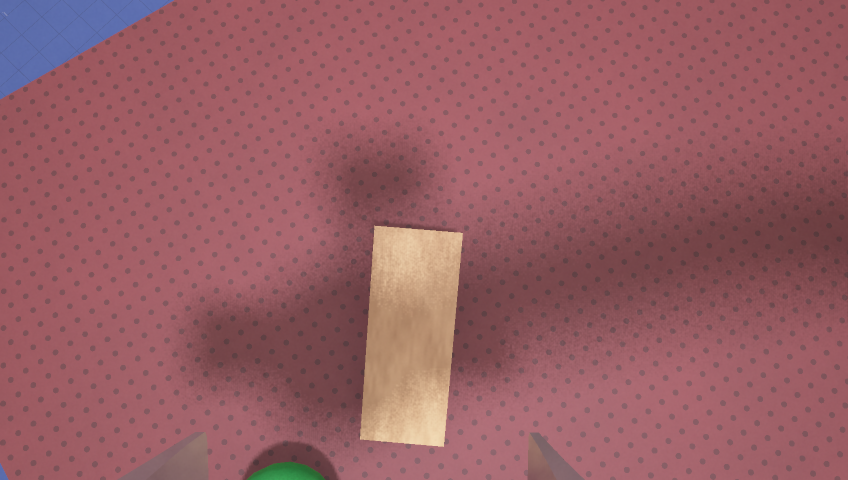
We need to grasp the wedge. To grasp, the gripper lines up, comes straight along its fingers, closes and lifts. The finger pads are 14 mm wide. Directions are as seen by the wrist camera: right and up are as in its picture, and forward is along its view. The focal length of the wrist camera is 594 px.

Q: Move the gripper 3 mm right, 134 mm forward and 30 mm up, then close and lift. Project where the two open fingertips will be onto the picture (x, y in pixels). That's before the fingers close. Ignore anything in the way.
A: (318, 291) and (485, 291)

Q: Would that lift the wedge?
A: Yes

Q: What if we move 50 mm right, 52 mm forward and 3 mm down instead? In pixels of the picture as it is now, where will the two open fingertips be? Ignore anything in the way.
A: (414, 409) and (649, 409)

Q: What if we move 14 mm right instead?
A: (263, 457) and (583, 458)

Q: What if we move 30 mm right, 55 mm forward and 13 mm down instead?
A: (353, 436) and (587, 436)
